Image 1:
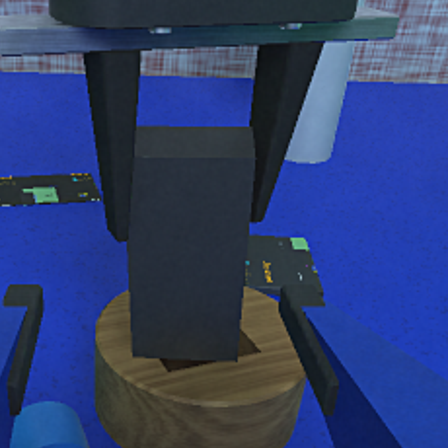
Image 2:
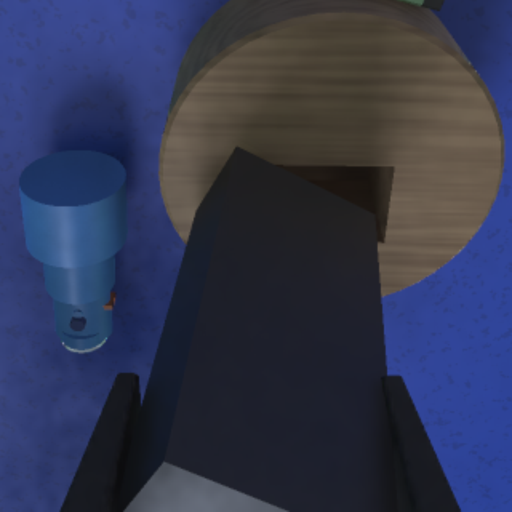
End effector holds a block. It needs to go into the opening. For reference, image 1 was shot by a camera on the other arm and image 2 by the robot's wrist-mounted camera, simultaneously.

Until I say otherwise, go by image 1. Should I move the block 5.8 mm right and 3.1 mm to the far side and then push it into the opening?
No. Tilt the block's tail end 4 degrees right and 5 degrees to the far side, pivoting on its tip. Turn it 27 degrees counterclockwise, as seen from its tail end. Then make that move, and push it straight in.
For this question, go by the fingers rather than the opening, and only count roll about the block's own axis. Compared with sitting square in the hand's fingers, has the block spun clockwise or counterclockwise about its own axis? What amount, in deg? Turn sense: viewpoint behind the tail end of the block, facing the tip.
clockwise, 27 degrees
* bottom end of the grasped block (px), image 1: (185, 339)
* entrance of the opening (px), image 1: (201, 343)
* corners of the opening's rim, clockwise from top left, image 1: (143, 335), (231, 318), (261, 352), (167, 372)
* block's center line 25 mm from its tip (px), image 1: (186, 279)
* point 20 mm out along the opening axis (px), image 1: (208, 295)
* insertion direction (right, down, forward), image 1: [-0.04, 0.83, 0.56]
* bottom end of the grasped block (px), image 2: (284, 212)
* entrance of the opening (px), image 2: (312, 205)
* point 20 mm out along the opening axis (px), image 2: (320, 262)
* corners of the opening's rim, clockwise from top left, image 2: (235, 164), (394, 166), (384, 242), (235, 241)
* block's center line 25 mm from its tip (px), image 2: (275, 294)
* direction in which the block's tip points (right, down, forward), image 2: [0.10, -0.52, 0.85]
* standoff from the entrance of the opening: 3.3 mm
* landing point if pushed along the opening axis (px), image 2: (283, 203)
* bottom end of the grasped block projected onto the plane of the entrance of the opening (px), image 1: (184, 346)
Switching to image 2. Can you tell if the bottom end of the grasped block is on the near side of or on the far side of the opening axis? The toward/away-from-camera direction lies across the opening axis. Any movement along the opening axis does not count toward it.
near side
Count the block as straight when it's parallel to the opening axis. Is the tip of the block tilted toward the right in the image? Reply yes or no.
yes
